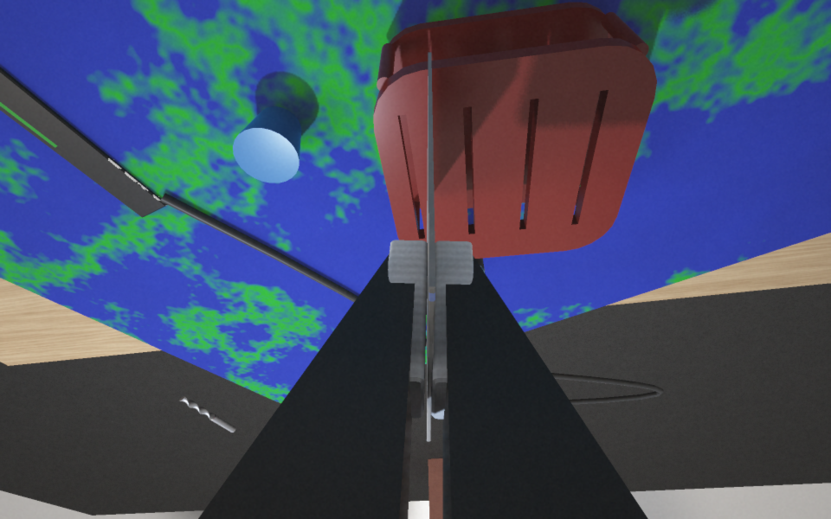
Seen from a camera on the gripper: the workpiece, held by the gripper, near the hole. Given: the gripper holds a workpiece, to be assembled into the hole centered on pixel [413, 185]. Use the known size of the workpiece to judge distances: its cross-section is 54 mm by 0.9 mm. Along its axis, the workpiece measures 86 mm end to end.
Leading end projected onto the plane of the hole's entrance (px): [428, 134]
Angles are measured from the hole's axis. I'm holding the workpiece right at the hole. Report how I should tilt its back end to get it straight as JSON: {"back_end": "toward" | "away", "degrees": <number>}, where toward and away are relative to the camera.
{"back_end": "away", "degrees": 2}
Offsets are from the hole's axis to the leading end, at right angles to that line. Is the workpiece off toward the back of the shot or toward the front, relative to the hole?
Toward the front
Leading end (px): [428, 139]
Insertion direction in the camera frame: [0.00, -0.74, 0.68]
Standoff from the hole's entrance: 3 mm
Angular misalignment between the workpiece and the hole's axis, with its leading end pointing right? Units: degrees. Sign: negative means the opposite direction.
1
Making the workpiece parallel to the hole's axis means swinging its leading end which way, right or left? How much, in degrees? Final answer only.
Left, 1°
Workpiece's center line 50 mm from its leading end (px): [429, 245]
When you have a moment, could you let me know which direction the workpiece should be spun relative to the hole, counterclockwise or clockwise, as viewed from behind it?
Counterclockwise
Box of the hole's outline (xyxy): [397, 114, 425, 238]
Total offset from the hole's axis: 21 mm
